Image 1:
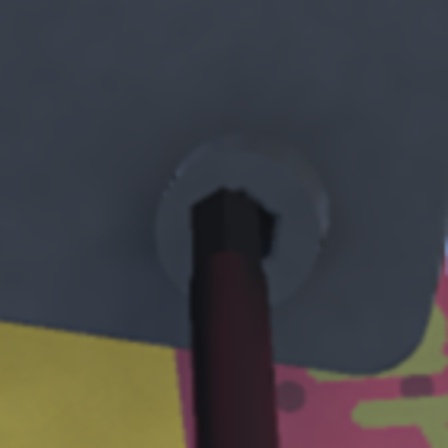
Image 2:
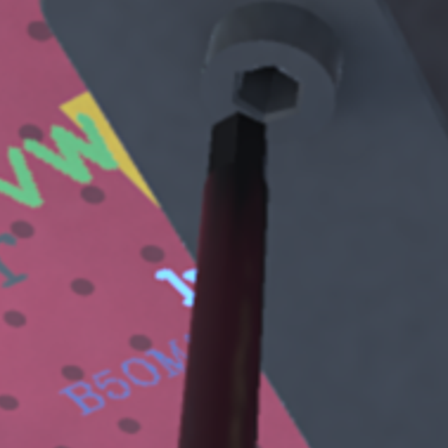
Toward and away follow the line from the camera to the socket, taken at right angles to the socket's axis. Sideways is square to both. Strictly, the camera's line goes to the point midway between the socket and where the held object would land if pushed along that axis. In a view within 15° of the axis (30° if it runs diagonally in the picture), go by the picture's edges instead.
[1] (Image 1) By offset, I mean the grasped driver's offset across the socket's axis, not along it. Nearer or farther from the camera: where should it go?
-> farther
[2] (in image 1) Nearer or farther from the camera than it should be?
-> nearer
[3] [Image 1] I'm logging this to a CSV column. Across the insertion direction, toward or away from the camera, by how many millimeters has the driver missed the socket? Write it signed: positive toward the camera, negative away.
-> 2.1
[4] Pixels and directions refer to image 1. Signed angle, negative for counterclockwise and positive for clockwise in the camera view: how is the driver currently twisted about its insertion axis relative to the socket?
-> -9°
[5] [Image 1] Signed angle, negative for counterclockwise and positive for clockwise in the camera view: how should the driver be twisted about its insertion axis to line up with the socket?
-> 9°
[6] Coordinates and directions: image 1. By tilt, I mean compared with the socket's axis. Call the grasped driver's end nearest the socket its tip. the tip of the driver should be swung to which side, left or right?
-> right
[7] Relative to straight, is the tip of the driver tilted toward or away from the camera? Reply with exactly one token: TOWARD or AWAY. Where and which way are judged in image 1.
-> TOWARD
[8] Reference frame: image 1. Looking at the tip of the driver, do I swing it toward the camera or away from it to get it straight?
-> Away
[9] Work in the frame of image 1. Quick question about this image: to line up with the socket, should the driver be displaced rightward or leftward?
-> It should be displaced rightward.
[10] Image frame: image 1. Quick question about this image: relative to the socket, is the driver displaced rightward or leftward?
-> It's displaced leftward.
